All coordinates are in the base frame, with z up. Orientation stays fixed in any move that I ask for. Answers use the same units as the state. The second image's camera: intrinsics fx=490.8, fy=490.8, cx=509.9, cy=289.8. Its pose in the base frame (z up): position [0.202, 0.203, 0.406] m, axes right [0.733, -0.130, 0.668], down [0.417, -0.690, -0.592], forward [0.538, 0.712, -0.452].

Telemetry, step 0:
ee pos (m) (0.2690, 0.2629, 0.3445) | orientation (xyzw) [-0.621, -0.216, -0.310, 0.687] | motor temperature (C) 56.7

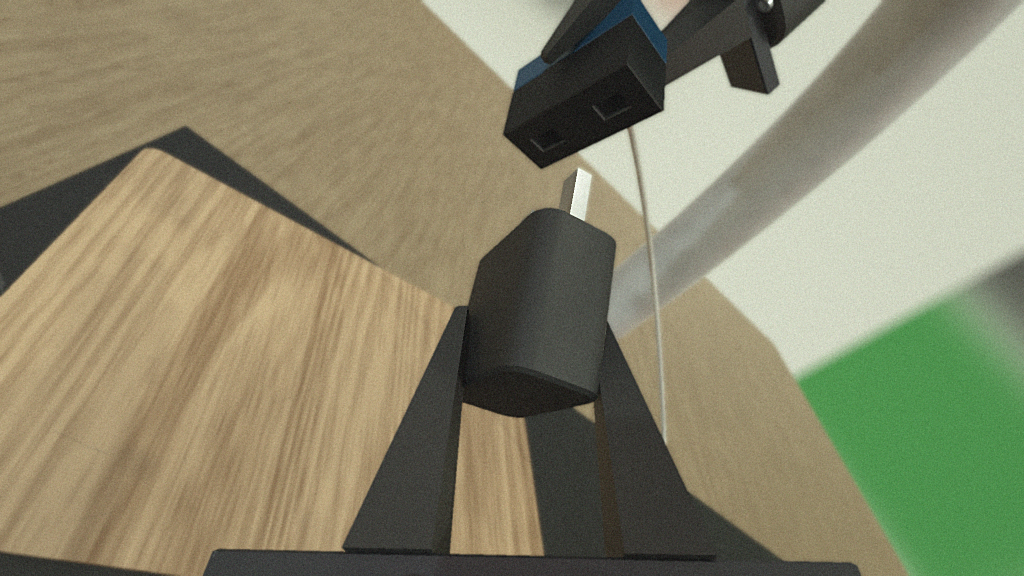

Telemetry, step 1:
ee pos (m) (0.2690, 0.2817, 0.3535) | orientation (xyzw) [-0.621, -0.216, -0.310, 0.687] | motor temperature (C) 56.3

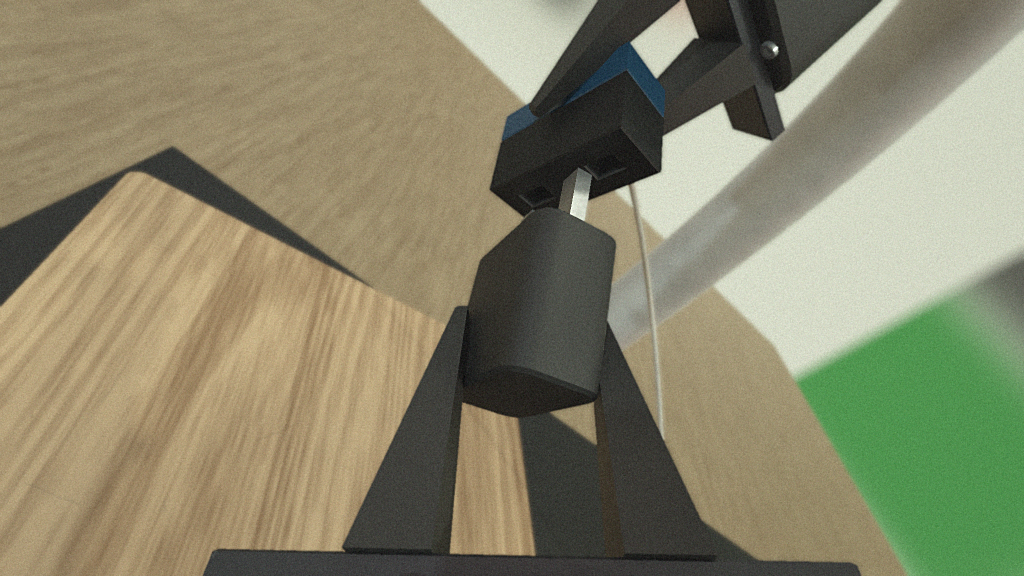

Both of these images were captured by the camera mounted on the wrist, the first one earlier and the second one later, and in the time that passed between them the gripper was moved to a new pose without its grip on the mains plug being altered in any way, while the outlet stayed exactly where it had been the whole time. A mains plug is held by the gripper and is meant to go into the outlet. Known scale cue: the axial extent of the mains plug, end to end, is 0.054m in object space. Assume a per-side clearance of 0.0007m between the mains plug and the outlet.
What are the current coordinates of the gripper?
(0.2690, 0.2817, 0.3535)
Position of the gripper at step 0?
(0.2690, 0.2629, 0.3445)
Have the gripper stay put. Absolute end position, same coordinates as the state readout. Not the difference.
(0.2690, 0.2817, 0.3535)
